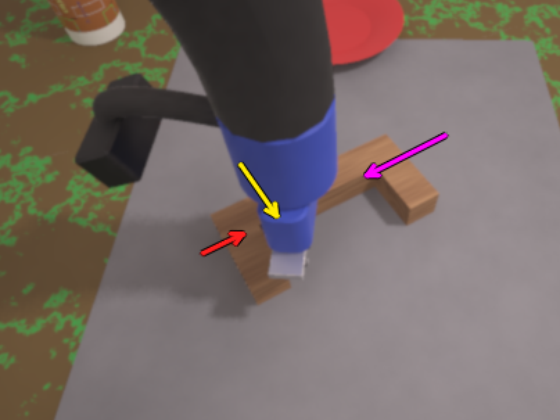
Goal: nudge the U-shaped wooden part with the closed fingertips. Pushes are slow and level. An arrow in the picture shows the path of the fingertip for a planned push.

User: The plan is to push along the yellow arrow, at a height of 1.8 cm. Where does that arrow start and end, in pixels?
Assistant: From (240, 164) to (276, 215)

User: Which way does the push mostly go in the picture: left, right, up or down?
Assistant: down

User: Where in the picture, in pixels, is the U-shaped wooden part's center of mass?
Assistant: (320, 204)

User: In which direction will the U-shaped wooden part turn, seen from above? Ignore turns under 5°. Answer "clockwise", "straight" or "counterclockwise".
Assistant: counterclockwise
